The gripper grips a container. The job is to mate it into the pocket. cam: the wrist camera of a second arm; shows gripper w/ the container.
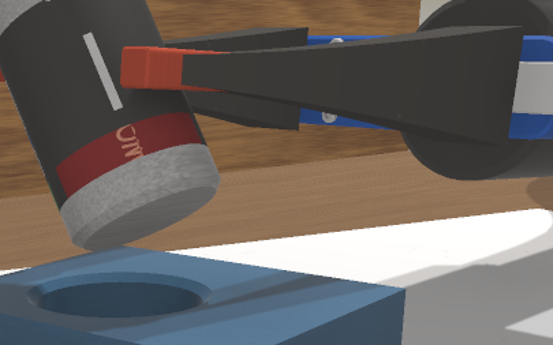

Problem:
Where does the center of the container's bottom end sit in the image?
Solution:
[149, 219]
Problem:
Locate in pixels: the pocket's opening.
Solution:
[118, 293]
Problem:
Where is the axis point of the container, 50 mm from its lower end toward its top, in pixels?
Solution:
[65, 18]
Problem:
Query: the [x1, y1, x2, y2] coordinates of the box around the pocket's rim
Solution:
[35, 274, 203, 315]
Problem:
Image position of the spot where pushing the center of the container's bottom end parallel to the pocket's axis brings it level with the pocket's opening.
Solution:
[149, 296]
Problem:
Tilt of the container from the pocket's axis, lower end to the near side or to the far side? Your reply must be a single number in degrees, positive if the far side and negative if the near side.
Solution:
-24
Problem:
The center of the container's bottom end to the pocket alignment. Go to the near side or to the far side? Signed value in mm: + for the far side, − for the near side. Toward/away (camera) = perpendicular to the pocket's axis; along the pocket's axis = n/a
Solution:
3.5
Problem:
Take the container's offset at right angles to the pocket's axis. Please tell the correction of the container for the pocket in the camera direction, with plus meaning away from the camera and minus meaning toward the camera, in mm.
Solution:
+3.5 mm
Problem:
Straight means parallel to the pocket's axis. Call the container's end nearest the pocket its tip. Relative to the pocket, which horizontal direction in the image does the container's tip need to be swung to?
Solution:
Left
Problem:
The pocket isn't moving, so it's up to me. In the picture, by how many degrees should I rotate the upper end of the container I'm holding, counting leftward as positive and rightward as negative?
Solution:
-22°
